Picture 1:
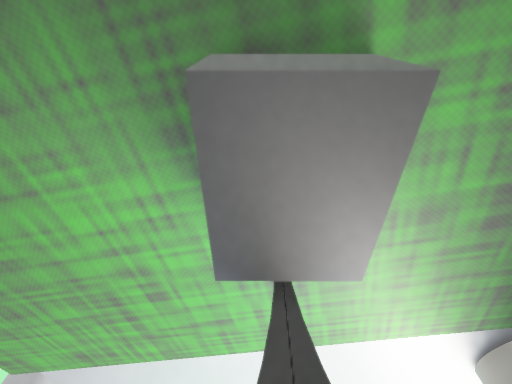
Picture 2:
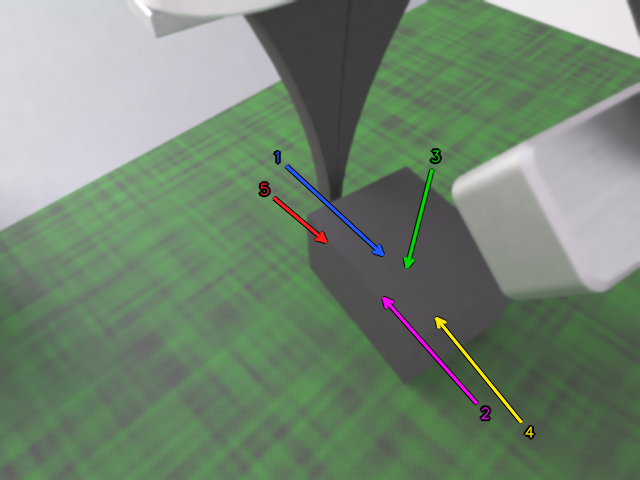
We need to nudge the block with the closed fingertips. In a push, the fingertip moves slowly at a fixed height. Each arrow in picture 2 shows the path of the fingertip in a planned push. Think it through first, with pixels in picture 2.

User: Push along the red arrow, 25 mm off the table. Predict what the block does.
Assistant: Center of mass: (405, 267)
Path: (274, 198) to (325, 241)
Looking along the push, its line passes 18 mm right of the center of mass.
Pushing on the right turns it counterclockwise.
Answer: It slides, and turns counterclockwise by about 10° (seen from above).
